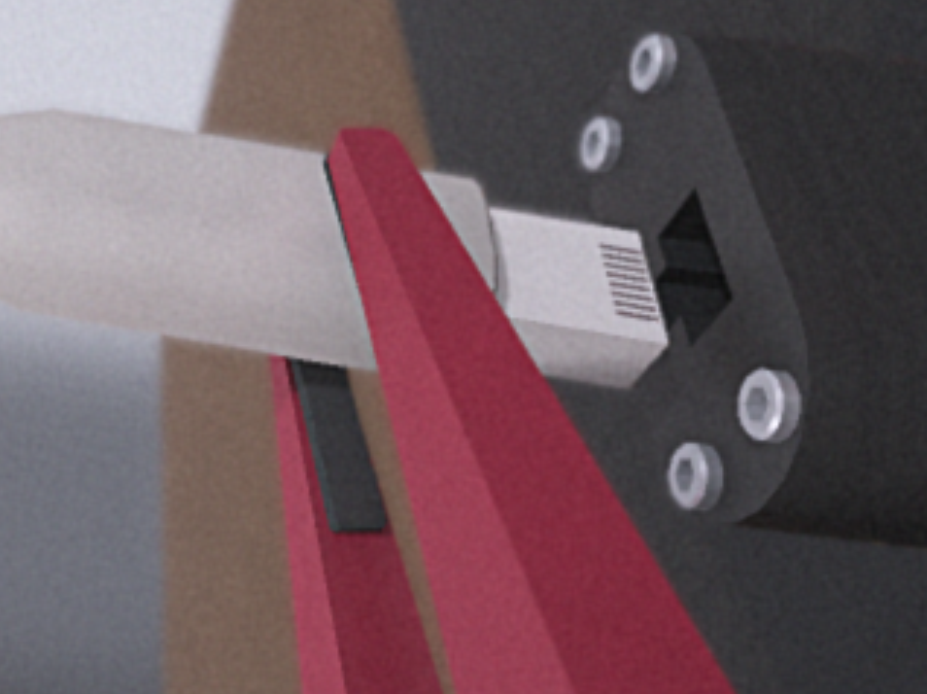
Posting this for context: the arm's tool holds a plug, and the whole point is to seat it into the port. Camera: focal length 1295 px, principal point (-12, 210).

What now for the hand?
Tilt the plug's rear end 2° down in the image, pivoting on its tip. Move the plug 4.3 mm up in the image. Then push it straight in.
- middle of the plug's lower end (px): (635, 310)
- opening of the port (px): (693, 266)
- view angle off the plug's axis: 62°
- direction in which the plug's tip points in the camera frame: [0.99, 0.17, 0.01]
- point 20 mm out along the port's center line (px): (455, 236)
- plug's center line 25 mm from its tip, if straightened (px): (339, 273)
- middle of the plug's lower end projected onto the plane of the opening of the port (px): (686, 316)
